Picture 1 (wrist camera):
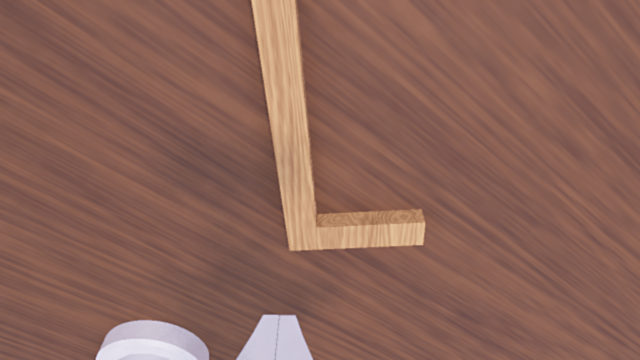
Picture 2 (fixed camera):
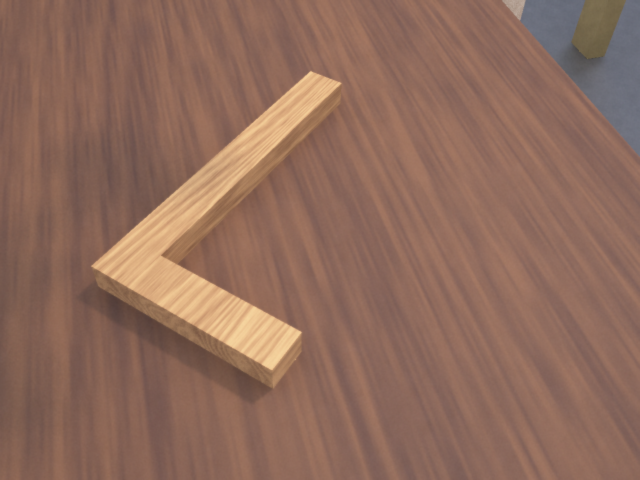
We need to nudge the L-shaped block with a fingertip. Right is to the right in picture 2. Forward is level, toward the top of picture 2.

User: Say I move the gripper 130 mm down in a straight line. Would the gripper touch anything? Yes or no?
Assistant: Yes
